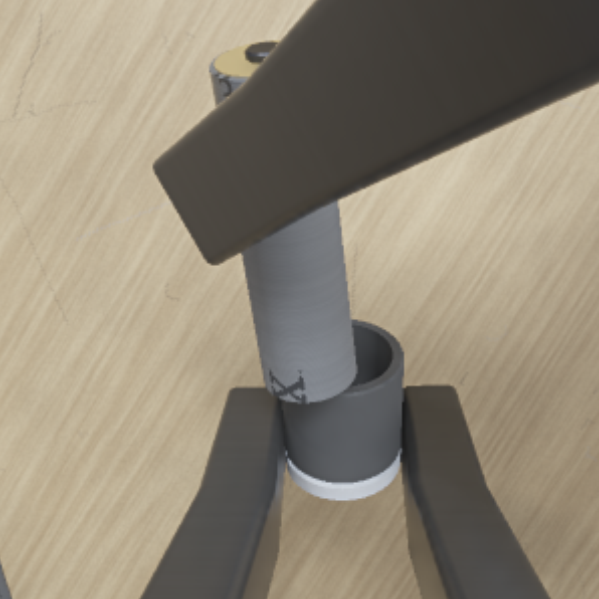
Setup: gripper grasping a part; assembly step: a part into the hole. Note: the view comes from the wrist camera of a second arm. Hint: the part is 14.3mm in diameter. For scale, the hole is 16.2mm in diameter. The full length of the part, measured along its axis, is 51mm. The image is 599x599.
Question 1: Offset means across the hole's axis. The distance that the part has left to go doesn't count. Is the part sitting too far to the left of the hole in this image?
Yes
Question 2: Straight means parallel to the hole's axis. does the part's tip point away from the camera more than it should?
no
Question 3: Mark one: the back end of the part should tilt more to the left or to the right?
right
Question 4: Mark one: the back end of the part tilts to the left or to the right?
left
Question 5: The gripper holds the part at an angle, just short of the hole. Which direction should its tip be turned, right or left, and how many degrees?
Left, 5 degrees
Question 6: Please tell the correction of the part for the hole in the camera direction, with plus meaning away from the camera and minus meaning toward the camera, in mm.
+6.0 mm
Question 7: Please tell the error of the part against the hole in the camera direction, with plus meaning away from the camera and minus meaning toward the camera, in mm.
-6.0 mm
